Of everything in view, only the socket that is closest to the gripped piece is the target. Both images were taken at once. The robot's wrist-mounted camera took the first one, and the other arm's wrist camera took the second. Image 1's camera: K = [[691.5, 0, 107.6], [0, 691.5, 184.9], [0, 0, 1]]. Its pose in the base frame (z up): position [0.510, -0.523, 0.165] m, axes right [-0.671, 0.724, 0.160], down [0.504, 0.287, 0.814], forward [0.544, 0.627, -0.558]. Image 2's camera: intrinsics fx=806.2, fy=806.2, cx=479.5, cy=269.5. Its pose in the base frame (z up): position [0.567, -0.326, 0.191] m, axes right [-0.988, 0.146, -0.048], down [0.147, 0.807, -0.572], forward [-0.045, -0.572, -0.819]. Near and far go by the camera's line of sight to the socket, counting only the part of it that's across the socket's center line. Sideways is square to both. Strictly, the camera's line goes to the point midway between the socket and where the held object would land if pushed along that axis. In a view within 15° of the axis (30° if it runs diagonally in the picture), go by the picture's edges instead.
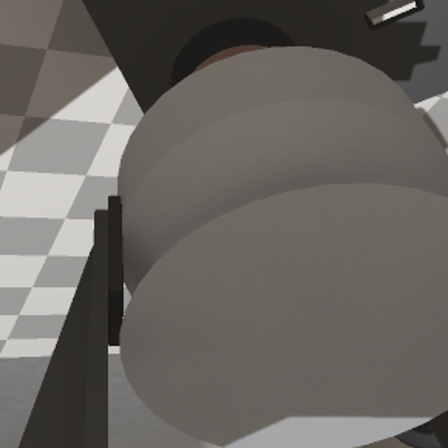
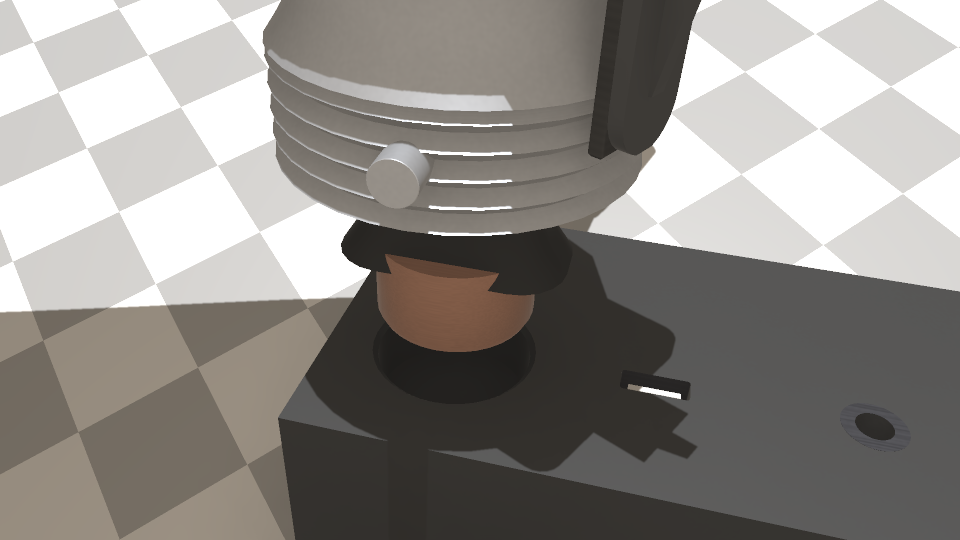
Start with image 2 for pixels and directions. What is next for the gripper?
It's lined up and straight, so guide it straight in.
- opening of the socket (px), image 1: [235, 78]
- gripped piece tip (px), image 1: [242, 99]
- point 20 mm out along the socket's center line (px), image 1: [249, 122]
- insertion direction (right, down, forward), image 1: [0.00, -0.60, 0.80]
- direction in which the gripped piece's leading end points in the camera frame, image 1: [0.00, -0.60, 0.80]
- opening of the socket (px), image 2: [454, 346]
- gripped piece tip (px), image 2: [455, 304]
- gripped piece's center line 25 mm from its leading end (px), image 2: [459, 184]
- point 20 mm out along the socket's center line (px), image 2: [457, 260]
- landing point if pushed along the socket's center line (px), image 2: [454, 346]
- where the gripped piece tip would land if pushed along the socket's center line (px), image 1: [235, 78]
